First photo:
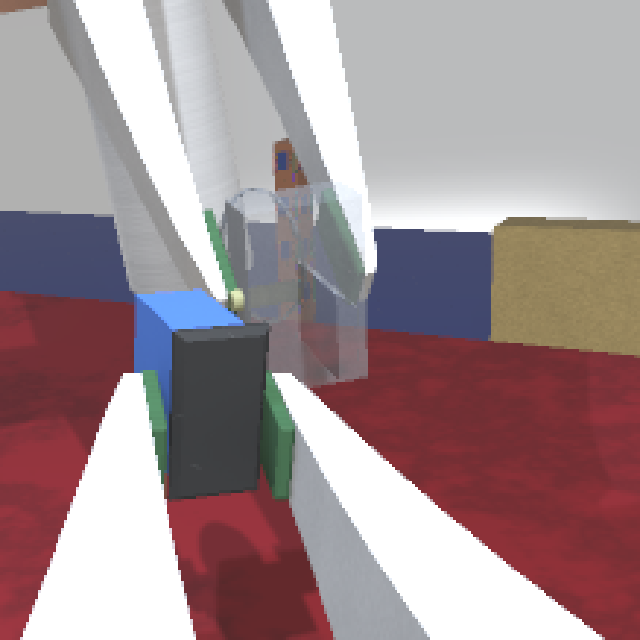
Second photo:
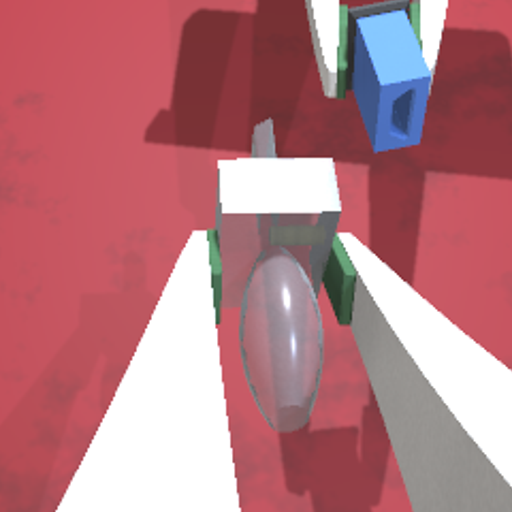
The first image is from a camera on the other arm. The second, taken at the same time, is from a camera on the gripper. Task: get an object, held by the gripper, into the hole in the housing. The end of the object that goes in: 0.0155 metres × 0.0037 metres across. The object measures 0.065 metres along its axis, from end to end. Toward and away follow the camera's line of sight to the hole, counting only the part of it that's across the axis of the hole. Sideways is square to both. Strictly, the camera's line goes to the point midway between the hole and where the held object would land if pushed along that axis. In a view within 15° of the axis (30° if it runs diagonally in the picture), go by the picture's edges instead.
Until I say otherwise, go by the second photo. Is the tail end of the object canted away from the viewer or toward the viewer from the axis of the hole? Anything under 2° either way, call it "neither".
Toward

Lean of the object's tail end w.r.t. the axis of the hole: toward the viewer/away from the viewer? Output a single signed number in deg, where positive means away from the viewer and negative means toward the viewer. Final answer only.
-2

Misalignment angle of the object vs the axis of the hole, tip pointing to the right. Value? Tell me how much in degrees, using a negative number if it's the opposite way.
6

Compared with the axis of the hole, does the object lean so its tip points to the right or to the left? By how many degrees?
6° right

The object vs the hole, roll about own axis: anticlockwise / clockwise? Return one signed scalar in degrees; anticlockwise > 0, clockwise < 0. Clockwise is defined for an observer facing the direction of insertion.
-8
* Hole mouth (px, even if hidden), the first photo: [166, 360]
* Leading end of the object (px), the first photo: [348, 336]
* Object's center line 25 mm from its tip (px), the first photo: [298, 290]
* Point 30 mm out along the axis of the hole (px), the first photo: [114, 305]
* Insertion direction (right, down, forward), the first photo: [0.25, 0.37, -0.90]
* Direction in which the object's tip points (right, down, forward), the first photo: [0.14, 0.39, -0.91]
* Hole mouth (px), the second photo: [401, 116]
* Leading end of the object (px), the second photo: [260, 141]
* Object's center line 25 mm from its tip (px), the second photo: [269, 233]
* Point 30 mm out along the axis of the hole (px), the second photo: [442, 225]
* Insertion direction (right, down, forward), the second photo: [-0.14, -0.83, 0.53]
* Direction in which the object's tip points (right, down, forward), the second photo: [-0.03, -0.84, 0.54]
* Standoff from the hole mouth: 0 mm
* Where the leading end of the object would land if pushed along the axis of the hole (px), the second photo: [260, 140]
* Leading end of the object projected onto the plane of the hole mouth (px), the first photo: [349, 337]
